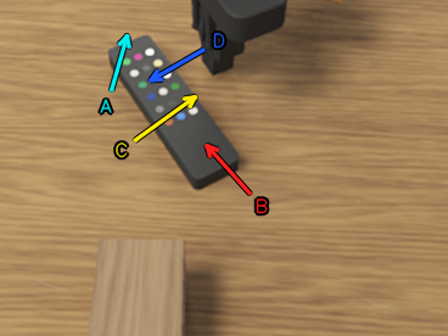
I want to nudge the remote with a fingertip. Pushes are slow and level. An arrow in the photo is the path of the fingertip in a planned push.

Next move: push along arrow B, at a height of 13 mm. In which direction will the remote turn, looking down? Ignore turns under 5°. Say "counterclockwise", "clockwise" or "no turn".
no turn
